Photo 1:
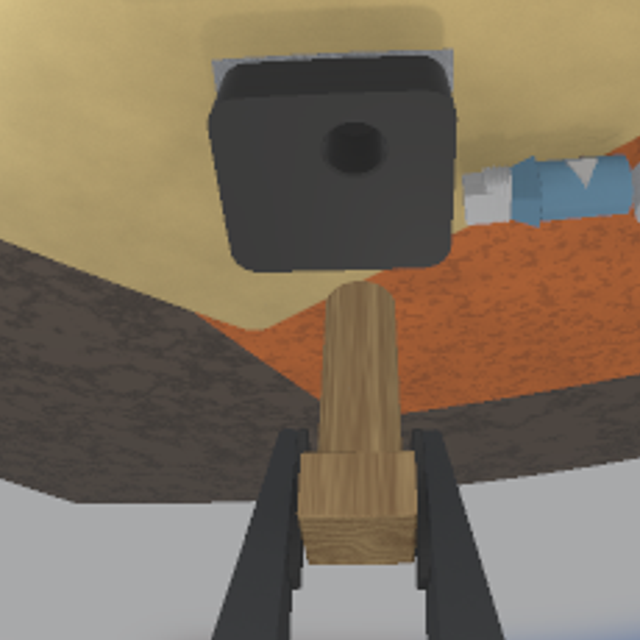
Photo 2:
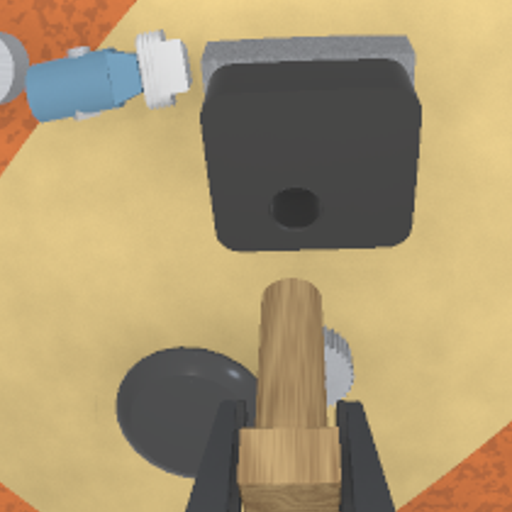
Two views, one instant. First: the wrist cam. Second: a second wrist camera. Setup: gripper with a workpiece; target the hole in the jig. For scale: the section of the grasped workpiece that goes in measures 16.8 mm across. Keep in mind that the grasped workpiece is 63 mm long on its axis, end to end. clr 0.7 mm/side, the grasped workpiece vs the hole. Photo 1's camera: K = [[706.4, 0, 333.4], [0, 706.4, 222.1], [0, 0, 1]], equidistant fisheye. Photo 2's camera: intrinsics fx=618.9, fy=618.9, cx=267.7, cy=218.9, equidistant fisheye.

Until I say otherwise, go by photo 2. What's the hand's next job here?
Shift the workpiece 2 mm right and 10 mm farther from the camera. Then slide it straight in.
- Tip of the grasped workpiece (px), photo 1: (360, 306)
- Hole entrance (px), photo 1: (354, 150)
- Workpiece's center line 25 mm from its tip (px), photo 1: (360, 386)
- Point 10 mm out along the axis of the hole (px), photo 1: (354, 168)
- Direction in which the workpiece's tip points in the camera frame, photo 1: [0.03, -0.60, 0.80]
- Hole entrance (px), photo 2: (295, 210)
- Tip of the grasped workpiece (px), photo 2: (291, 300)
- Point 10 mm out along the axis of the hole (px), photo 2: (296, 227)
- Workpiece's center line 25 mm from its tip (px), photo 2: (291, 370)
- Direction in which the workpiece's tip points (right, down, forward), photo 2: [0.03, -0.60, 0.80]
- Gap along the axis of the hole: 56 mm
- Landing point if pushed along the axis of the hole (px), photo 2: (291, 187)
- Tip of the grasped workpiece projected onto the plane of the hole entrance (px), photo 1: (360, 178)

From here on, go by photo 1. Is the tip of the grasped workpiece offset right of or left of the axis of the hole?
Right
